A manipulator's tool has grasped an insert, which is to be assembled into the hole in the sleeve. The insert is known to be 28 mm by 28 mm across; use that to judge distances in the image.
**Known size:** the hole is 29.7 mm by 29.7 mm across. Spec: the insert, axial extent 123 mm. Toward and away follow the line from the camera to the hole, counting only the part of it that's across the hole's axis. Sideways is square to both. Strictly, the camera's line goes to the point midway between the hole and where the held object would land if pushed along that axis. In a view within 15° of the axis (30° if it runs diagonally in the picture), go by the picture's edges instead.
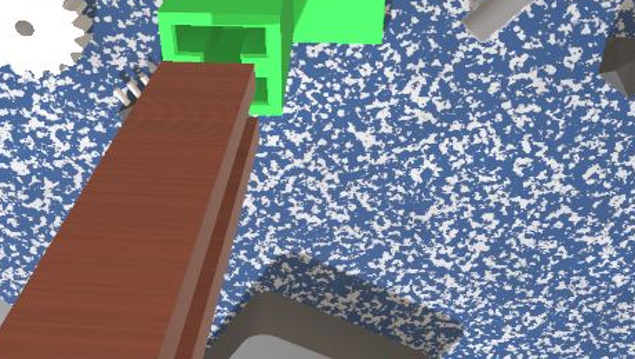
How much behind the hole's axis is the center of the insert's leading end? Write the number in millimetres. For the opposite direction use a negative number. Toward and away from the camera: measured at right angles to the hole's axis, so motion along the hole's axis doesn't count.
-0.2

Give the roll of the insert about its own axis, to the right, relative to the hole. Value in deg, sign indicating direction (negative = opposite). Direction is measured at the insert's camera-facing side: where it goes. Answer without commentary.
-1

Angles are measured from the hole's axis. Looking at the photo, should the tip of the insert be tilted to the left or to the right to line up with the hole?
To the left.

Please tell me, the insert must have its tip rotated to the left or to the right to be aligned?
To the left.

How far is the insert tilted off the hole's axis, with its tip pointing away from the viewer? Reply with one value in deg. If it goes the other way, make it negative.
-1

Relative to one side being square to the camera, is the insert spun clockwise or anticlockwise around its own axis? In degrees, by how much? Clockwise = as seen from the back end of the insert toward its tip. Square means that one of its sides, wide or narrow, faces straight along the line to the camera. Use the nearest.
anticlockwise, 23 deg
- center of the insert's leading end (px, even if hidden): (212, 99)
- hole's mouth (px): (222, 66)
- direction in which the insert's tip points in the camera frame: [0.06, -0.47, 0.88]
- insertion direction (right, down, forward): [0.02, -0.47, 0.88]
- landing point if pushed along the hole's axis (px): (223, 66)
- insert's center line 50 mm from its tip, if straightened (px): (172, 223)
